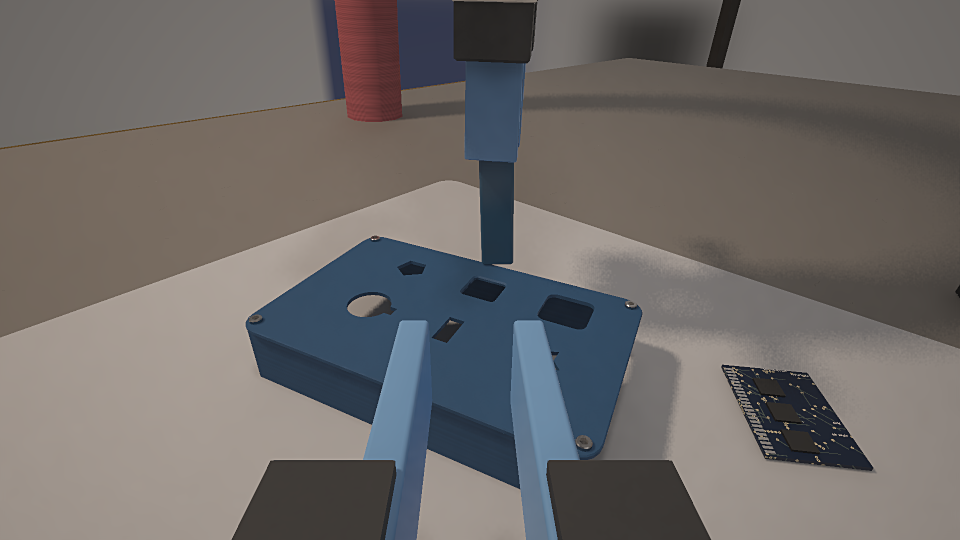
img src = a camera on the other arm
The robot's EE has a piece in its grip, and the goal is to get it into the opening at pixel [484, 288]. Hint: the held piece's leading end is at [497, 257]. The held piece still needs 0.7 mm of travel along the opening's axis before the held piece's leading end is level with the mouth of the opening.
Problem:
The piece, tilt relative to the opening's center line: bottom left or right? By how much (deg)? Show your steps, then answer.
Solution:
Bottom at [497, 257]
30 mm back along its center line: [497, 201]
If it were straight, that would be at [500, 201]
The difference has a component of 3.6 px left
At about 2.13 px/mm, that's 3.6 / 2.13 = 1.7 mm
Its tail end leans asin(1.7 / 30) = 3° that way, so its bottom points right
Answer: 3 degrees right
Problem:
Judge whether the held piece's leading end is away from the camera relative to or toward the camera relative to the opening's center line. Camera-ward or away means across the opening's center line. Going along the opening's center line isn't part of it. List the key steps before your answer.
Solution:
Bottom at [497, 257], opening at [484, 288]
Gap along the axis ≈ 0.7 mm
Pushed straight in, it lands at [497, 258]
Its miss has a component of 29.8 px away from the camera
Scale that way ≈ 1.08 px/mm
Offset = 29.8 / 1.08 = 27.6 mm
Answer: away
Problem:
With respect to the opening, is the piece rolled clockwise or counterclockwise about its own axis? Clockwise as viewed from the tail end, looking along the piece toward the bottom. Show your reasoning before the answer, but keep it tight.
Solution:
Across its bottom, its midline runs from [483, 257] to [511, 257]
Matched to the opening, that would run from [484, 255] to [510, 260]
So it's rolled about 22° counterclockwise
Answer: counterclockwise
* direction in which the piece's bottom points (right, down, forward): [0.04, 0.87, 0.49]
